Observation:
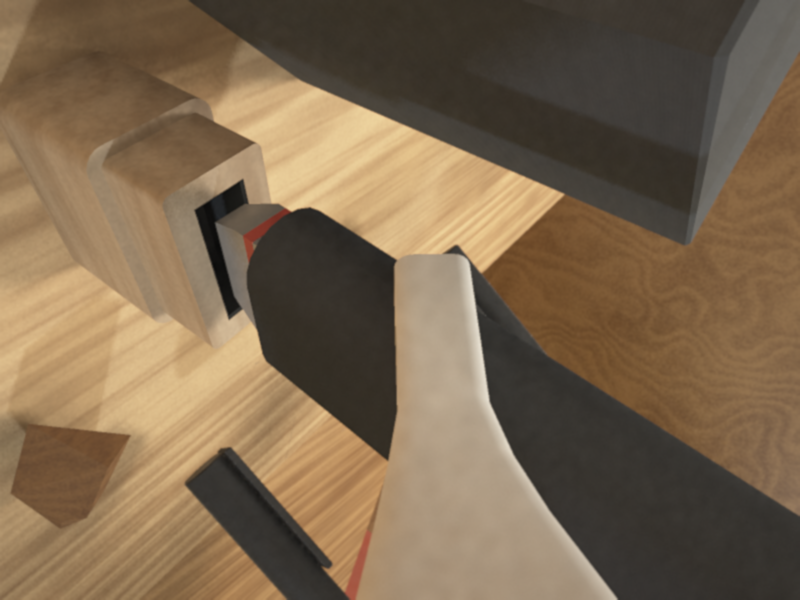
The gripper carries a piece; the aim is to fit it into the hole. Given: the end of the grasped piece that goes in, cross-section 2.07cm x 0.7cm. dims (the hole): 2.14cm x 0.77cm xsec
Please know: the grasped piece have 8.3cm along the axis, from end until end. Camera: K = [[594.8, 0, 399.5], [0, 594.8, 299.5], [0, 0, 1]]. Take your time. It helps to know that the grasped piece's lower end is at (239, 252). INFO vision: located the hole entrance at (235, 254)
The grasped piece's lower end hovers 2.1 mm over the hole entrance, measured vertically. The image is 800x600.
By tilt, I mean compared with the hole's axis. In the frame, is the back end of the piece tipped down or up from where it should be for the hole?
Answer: down
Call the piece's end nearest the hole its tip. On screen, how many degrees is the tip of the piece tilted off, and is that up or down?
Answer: 4°, up
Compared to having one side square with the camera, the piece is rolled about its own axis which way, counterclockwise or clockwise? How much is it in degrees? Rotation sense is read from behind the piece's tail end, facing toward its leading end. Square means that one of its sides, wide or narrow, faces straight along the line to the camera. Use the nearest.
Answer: 28° clockwise
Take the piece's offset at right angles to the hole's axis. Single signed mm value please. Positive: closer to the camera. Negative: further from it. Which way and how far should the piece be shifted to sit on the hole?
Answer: -2.1
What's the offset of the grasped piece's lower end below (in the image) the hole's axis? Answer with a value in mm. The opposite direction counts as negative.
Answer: -0.5
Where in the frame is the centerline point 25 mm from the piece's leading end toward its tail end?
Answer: (370, 348)
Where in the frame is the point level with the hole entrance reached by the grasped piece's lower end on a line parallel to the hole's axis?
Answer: (229, 246)
